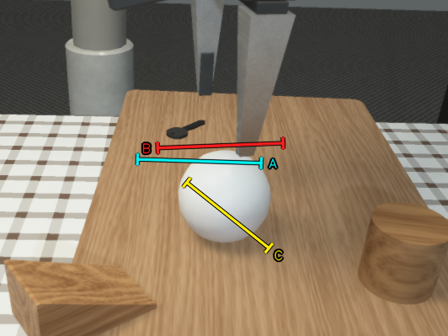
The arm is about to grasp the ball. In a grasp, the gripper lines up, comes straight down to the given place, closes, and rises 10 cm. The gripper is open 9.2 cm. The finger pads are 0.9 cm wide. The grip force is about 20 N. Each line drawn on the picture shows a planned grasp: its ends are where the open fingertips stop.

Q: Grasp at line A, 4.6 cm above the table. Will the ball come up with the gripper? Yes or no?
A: No
